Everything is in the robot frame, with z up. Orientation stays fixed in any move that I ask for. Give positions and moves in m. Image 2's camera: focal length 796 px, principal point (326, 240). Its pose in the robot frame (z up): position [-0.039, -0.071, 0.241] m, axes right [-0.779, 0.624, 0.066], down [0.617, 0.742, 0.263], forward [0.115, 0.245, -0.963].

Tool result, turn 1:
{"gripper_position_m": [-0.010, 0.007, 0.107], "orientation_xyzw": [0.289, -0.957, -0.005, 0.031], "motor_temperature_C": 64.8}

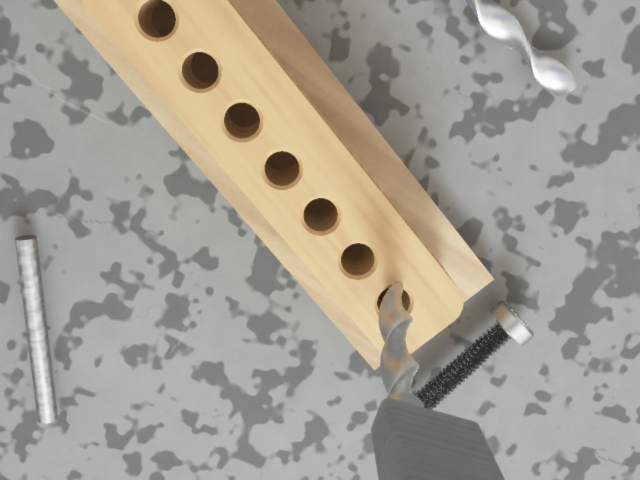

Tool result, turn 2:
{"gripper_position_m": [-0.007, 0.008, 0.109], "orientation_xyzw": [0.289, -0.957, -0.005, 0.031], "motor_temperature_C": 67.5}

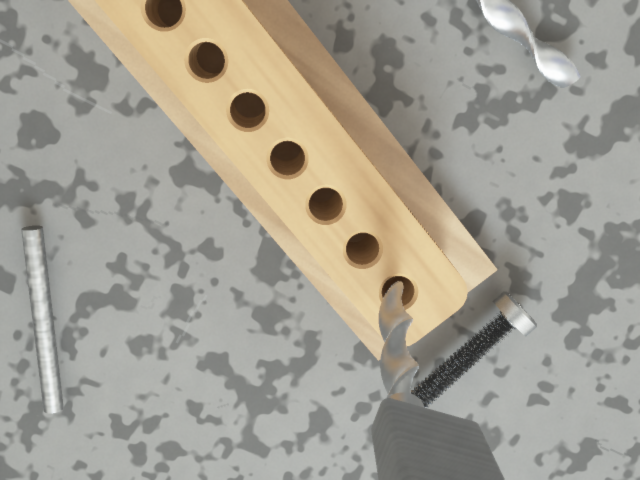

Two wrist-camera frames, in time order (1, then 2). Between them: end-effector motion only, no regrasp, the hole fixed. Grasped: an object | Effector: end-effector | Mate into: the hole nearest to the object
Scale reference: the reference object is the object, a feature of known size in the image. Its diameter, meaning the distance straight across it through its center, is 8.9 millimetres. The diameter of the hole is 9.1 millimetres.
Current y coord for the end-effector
0.008

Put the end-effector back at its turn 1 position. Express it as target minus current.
[-0.003, -0.001, -0.002]

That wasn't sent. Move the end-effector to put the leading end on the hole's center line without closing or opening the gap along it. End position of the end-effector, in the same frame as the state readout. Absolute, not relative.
[-0.008, 0.009, 0.109]

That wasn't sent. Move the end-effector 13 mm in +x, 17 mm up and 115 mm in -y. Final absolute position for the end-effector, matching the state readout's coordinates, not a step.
[0.006, -0.107, 0.126]
